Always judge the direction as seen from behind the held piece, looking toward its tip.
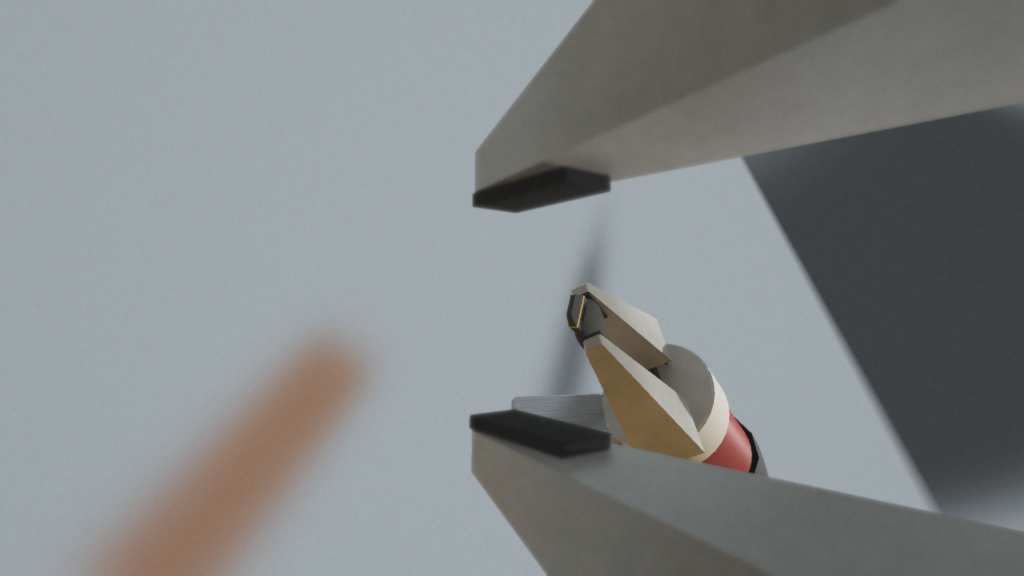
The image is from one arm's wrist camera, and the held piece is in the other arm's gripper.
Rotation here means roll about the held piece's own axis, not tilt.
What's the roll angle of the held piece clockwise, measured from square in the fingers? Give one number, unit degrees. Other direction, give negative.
-24.3

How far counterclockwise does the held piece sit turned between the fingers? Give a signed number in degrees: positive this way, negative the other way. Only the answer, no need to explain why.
24.3
